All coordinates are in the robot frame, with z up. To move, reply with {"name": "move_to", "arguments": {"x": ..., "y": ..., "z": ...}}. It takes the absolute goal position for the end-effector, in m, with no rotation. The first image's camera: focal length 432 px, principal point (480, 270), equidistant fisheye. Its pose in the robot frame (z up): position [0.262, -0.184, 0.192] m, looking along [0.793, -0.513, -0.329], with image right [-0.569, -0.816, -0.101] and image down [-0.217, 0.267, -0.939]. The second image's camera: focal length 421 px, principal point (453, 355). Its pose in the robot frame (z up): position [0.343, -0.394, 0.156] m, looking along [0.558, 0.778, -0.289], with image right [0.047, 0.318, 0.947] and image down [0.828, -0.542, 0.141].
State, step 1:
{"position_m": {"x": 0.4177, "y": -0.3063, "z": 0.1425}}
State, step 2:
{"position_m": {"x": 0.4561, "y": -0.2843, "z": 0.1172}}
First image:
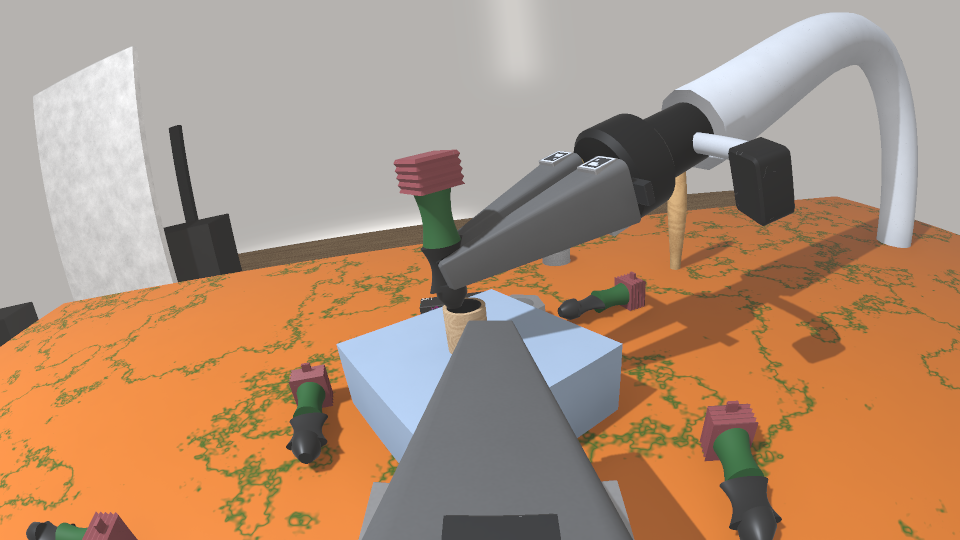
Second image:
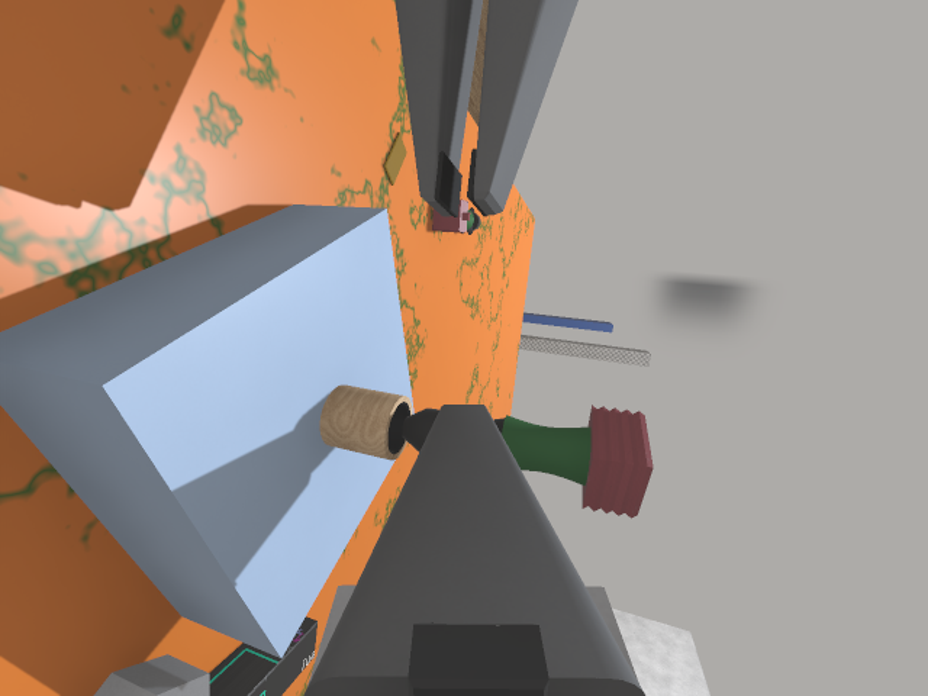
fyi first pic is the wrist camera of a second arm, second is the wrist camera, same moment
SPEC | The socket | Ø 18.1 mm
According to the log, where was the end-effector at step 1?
{"x": 0.4177, "y": -0.3063, "z": 0.1425}
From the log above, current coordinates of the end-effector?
{"x": 0.4561, "y": -0.2843, "z": 0.1172}
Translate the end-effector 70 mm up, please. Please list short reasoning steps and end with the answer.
Now at {"x": 0.4561, "y": -0.2843, "z": 0.1172}
Move by {"x": 0.0000, "y": 0.0000, "z": 0.0700}
x: 0.4561 + 0.0000 = 0.4561
y: -0.2843 + 0.0000 = -0.2843
z: 0.1172 + 0.0700 = 0.1872
Final answer: {"name": "move_to", "arguments": {"x": 0.4561, "y": -0.2843, "z": 0.1872}}
